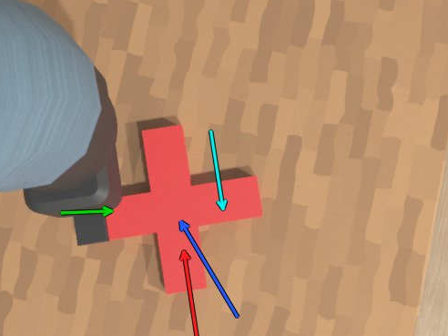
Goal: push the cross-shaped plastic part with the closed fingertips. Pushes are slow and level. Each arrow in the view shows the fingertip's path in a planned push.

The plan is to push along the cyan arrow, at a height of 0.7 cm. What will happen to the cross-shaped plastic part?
It slides, and turns clockwise by about 25° (seen from above).

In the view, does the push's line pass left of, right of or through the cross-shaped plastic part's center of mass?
Right of it

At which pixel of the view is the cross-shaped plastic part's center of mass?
(174, 209)

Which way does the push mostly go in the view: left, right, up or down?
down
